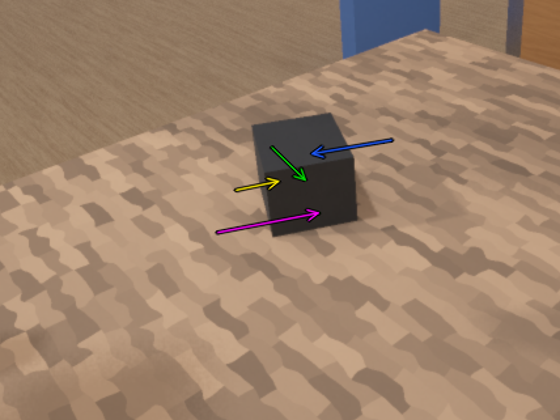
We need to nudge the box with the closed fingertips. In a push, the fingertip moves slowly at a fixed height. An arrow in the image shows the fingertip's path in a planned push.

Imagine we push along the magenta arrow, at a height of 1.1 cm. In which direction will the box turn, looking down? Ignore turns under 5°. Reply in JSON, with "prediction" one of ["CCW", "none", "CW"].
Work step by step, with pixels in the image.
The push goes from (217, 232) to (318, 213).
In the image, it goes mostly right.
The center of mass is at (303, 171). Projected to the push's height, it's at (304, 188).
The push's line passes below the center of mass.
Pushing right, below the center of mass, turns it counterclockwise.
Answer: {"prediction": "CCW"}
